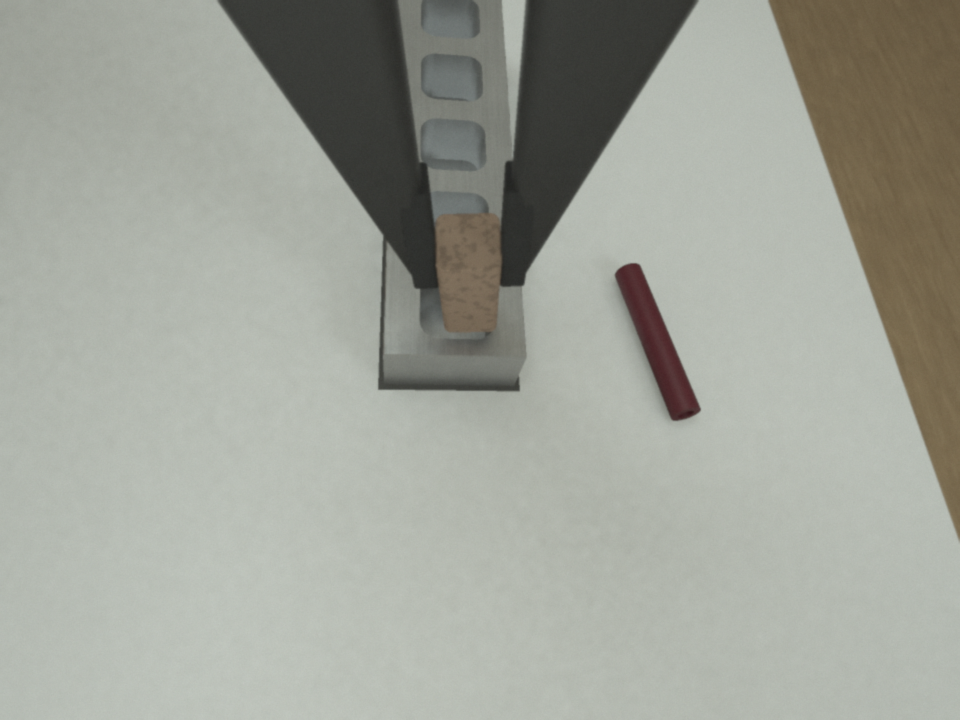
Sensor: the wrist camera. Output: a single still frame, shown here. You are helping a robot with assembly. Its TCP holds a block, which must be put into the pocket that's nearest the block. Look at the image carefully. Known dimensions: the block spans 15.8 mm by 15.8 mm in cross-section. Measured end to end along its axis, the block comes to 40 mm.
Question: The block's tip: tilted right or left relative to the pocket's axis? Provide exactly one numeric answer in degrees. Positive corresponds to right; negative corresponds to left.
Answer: 6

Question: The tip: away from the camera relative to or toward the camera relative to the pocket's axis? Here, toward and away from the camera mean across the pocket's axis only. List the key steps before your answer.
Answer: Tip at [469, 308], pocket at [456, 305]
Gap along the axis ≈ 4.6 mm
Pushed straight in, it lands at [468, 315]
Its miss has a component of 7.4 px toward the camera
Scale that way ≈ 2.84 px/mm
Offset = 7.4 / 2.84 = 2.6 mm
So: Toward

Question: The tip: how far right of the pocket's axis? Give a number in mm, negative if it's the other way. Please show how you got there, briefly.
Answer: Tip at [469, 308], pocket at [456, 305]
Gap along the axis ≈ 4.6 mm
Pushed straight in, it lands at [468, 315]
Its miss has a component of 13.1 px right
Scale that way ≈ 3.24 px/mm
Offset = 13.1 / 3.24 = 4.0 mm
So: 4.0
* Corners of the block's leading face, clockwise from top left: [443, 285], [495, 283], [497, 331], [443, 333]
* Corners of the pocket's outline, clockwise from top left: [419, 272], [492, 275], [495, 339], [419, 338]
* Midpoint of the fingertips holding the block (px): [469, 273]
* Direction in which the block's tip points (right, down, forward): [0.00, 0.33, 0.94]
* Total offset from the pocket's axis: 4.8 mm
